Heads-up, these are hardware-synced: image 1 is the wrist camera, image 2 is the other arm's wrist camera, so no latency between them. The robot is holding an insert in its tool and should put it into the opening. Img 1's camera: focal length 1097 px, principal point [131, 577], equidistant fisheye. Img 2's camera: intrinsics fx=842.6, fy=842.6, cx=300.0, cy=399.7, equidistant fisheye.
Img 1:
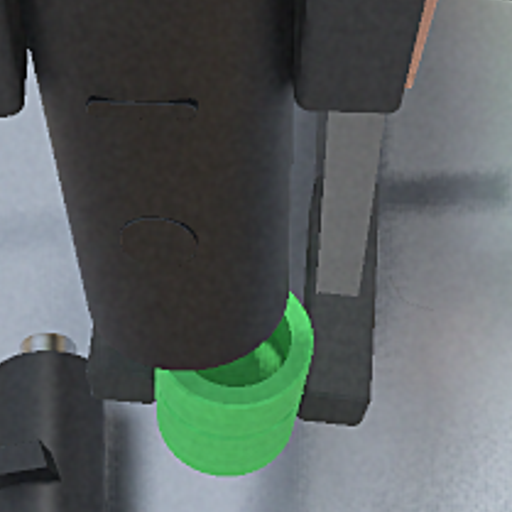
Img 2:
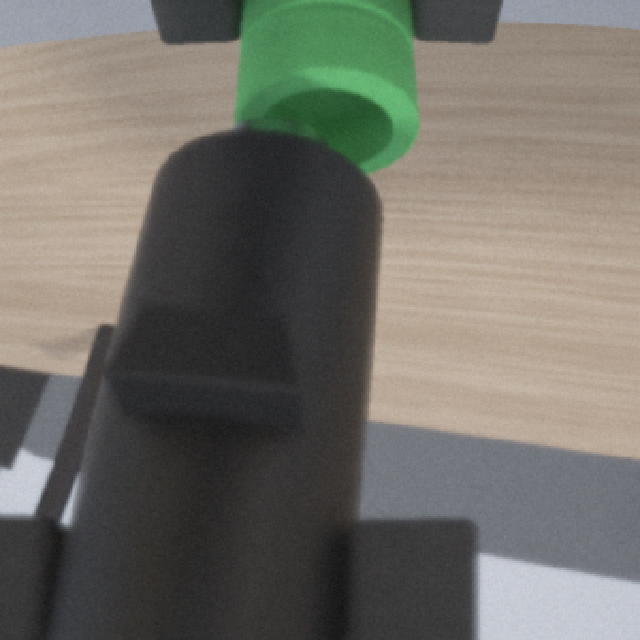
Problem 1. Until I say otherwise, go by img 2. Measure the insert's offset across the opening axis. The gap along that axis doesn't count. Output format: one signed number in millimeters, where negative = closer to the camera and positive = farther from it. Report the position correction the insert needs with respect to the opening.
-1.1
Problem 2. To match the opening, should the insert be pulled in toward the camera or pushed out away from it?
Pulled in
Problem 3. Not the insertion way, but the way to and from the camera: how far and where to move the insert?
1.1 mm closer to the camera
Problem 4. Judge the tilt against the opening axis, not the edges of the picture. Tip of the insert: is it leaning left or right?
Right.
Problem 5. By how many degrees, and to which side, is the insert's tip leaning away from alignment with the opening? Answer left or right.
5 degrees, right
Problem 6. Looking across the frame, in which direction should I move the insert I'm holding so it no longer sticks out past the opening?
To the right.
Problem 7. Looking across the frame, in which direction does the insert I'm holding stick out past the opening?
To the left.
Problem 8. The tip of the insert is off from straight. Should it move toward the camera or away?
toward
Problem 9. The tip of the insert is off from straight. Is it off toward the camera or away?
away
